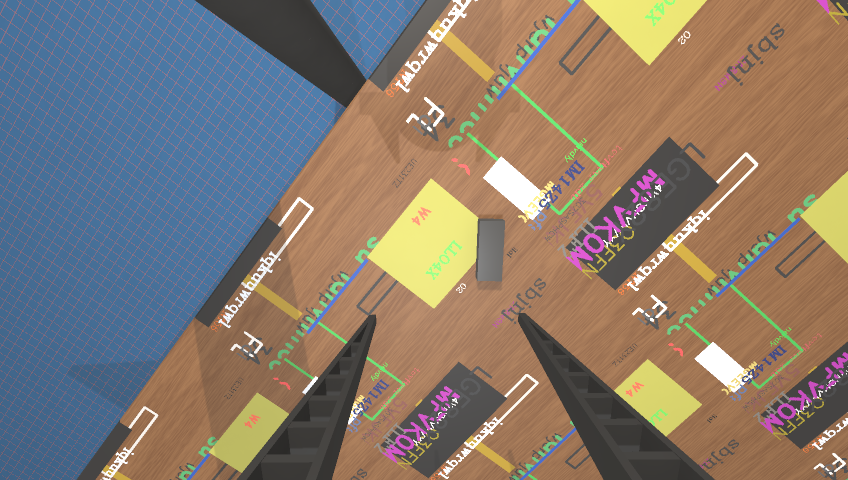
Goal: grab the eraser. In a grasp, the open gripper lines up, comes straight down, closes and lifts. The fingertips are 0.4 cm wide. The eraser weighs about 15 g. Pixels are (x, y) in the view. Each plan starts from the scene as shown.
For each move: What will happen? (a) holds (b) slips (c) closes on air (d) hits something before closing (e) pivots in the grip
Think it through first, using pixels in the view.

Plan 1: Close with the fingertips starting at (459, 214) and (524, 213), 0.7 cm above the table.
Way in: clear.
Between the pads: nothing. They close 0.4 cm to the side of it.
Answer: c

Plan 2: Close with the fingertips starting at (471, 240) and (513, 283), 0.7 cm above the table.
Way in: clear.
The fingers overlap it by 0.7 cm from their tips.
Width at the pads: 3.7 cm
Once gripped, the pads press on it about 25° from head-on.
Weight: about 15 g
Center of mass: (489, 249), 0.9 cm horizontally from the middle of where it's gripped
The pads can hold that.
Answer: a
